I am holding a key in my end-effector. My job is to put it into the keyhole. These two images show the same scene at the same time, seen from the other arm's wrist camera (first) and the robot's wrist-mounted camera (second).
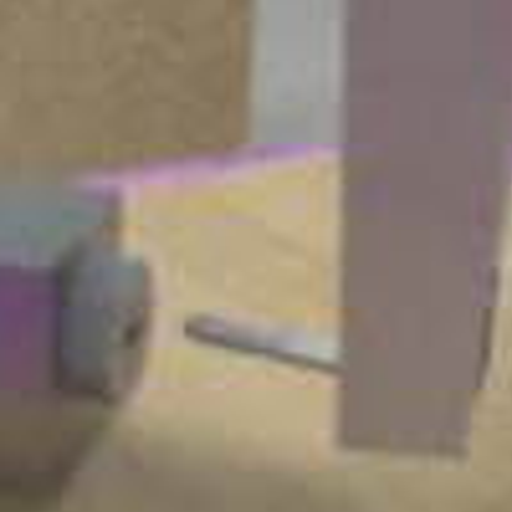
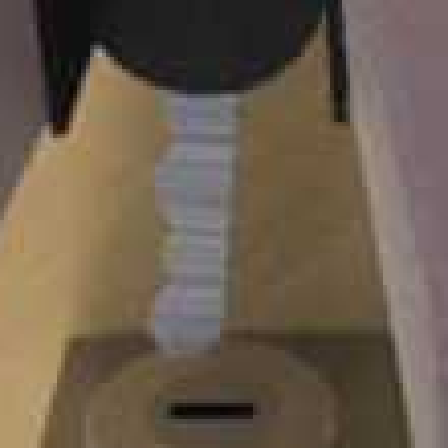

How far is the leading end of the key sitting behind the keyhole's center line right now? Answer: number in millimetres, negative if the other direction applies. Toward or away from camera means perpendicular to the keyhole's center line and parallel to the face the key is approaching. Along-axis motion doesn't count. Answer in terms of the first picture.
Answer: 1.9

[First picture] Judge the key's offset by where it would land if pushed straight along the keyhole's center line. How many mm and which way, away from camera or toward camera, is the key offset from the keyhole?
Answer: 1.9 mm away from the camera.

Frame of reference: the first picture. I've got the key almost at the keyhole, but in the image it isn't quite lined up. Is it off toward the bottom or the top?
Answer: top

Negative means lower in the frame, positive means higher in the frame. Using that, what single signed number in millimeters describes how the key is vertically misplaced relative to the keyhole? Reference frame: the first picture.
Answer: +2.9 mm

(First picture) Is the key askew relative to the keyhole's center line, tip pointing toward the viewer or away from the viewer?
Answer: Away

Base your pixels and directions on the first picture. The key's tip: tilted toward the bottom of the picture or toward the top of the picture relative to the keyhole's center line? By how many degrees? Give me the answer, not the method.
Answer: Up, 5.6°
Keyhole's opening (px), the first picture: (133, 331)
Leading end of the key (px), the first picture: (183, 322)
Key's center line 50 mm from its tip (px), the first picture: (441, 382)
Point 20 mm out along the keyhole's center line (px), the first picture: (234, 344)
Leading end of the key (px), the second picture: (180, 351)
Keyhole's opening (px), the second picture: (211, 411)
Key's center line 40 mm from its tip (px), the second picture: (200, 9)
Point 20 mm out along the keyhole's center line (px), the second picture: (204, 255)
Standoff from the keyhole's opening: 9.1 mm
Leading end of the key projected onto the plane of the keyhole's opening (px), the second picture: (183, 421)
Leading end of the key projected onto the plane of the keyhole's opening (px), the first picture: (138, 316)

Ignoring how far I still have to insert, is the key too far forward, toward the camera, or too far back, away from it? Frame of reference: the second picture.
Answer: It's too far forward.

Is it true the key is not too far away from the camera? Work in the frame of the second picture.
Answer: Yes
